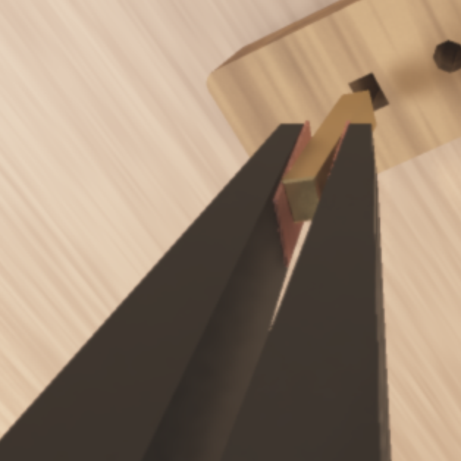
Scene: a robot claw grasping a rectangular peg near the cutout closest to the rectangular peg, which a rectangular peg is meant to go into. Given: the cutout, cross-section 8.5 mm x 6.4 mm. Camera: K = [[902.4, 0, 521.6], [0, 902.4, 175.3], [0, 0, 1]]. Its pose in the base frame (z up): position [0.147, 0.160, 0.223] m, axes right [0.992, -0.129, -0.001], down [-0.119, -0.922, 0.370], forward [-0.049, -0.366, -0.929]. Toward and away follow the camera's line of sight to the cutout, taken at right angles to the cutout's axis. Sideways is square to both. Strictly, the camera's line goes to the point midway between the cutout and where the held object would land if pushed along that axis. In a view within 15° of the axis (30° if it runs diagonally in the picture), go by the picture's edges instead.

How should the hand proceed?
Twist the rectangular peg 16° counterclockwise, as seen from its rear end. Then slide it straight in.

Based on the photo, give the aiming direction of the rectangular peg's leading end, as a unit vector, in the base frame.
[0.02, 0.01, -1.00]

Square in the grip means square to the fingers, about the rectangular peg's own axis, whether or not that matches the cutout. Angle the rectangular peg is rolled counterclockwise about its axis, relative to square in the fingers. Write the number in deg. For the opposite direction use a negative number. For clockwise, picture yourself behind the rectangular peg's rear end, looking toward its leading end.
9

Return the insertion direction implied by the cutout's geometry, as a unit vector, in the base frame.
[0.00, 0.00, -1.00]
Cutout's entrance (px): (368, 93)
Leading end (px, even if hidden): (360, 109)
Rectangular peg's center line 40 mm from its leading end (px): (316, 179)
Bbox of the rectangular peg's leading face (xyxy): [345, 92, 374, 126]
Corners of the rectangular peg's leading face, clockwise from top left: (345, 95), (367, 92), (374, 122), (352, 126)
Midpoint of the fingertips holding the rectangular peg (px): (332, 151)
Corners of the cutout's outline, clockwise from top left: (347, 83), (372, 72), (389, 104), (365, 115)
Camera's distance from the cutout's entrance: 21.2 cm
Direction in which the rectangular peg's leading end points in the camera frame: [0.02, -0.38, 0.92]
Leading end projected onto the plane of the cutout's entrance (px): (368, 93)
